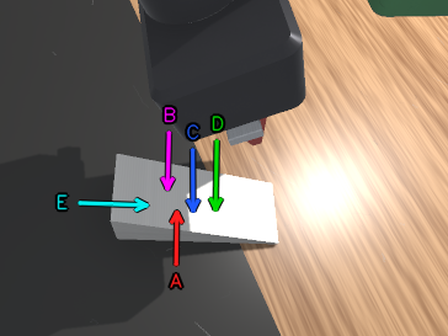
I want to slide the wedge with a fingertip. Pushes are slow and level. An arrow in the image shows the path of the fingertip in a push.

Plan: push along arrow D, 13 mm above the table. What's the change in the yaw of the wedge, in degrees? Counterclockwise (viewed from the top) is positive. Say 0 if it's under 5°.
-33

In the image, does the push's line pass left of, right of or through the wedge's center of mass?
Right of it

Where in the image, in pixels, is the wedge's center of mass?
(175, 203)

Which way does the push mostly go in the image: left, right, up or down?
down
